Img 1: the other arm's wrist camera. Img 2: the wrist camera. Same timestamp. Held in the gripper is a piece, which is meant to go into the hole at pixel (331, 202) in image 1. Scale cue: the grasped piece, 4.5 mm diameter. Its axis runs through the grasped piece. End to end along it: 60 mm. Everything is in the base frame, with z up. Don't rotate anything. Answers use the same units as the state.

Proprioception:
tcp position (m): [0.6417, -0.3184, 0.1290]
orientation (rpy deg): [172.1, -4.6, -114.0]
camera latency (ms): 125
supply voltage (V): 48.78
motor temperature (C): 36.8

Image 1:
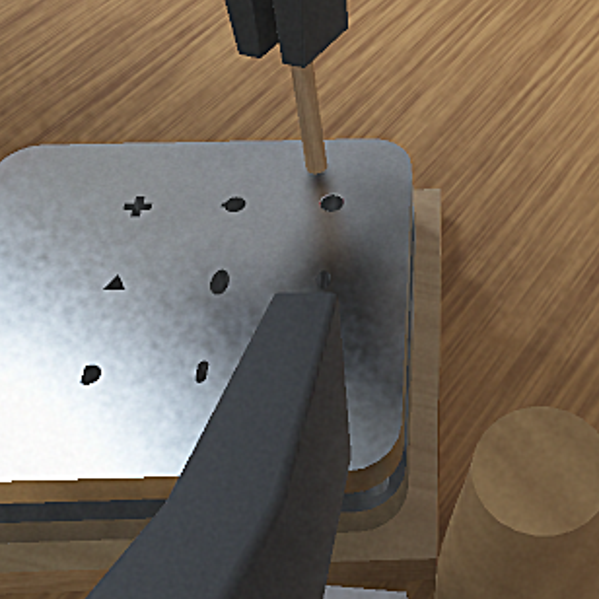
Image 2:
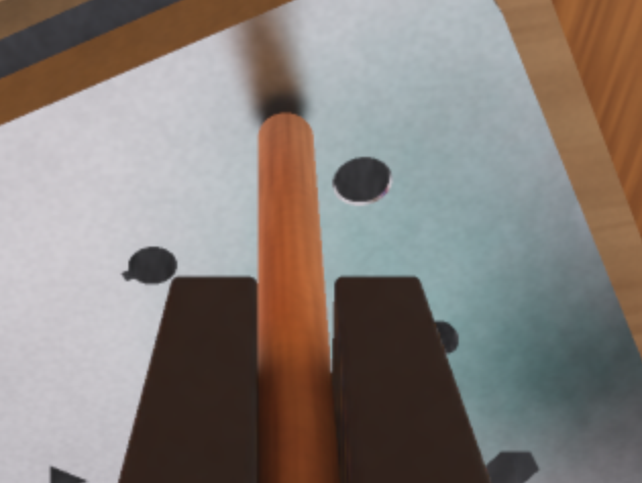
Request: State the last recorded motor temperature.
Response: 36.8 C
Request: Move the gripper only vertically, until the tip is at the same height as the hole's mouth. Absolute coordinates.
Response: [0.6417, -0.3184, 0.1271]
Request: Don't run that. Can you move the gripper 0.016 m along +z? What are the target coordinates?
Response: [0.6417, -0.3184, 0.1450]
